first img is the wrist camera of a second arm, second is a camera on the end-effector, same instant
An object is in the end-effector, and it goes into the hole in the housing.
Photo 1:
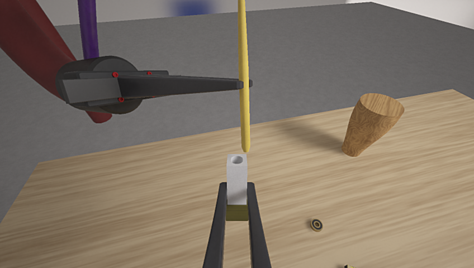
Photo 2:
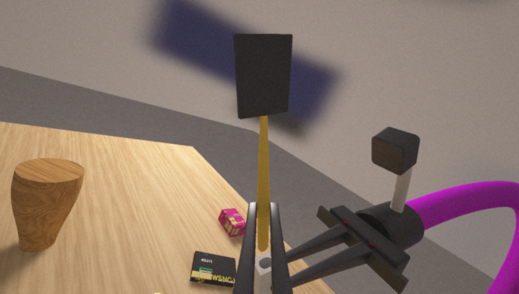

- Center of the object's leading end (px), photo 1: [245, 150]
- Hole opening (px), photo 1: [237, 159]
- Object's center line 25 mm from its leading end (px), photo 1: [244, 118]
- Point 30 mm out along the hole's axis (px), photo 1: [237, 122]
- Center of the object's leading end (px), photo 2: [263, 249]
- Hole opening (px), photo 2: [265, 262]
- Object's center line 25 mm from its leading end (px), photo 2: [263, 228]
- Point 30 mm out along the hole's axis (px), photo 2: [268, 236]
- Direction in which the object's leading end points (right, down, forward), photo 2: [0.00, 0.88, 0.47]
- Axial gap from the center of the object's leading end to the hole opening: 7.9 mm
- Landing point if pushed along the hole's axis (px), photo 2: [262, 255]
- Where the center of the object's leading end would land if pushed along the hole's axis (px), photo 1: [245, 160]

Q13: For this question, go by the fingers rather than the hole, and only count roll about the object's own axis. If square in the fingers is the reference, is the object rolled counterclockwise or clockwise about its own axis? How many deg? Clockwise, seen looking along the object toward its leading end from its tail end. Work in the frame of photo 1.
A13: 26° counterclockwise

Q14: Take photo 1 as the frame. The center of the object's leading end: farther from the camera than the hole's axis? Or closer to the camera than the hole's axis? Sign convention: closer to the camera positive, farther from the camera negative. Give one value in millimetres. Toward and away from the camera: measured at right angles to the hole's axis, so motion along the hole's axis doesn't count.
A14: +0.3

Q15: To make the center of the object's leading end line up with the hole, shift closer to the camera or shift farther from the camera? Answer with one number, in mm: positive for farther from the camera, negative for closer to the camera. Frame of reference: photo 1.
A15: +0.3

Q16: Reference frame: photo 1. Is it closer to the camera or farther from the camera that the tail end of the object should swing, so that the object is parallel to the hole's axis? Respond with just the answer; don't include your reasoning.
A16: Closer

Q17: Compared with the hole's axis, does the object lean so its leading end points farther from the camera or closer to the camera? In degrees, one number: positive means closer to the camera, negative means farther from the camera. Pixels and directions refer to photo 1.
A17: +4

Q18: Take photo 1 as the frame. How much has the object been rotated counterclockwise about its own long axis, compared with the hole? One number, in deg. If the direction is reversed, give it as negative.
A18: -3

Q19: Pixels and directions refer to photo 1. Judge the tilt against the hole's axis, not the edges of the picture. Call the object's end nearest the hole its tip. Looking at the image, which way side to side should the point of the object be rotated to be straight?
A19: Left

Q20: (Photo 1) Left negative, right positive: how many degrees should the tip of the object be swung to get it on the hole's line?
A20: -3°
